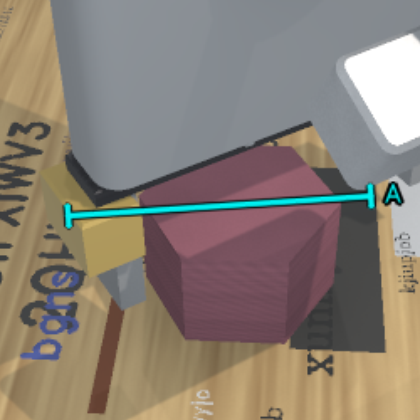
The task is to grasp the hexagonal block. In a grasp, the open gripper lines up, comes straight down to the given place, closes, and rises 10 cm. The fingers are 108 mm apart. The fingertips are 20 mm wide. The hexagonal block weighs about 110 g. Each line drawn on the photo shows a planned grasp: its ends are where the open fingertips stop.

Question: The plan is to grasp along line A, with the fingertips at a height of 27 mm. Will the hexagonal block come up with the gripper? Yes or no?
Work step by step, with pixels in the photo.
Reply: Open fingertips: (68, 215) and (370, 196)
Way in: clear.
The fingers overlap it by 13 mm from their tips.
Width at the pads: 64 mm
Once gripped, the pads press on it about 10° from head-on.
Weight: about 110 g
Center of mass: (239, 241), 11 mm horizontally from the middle of where it's gripped
The pads can hold that.
Answer: Yes
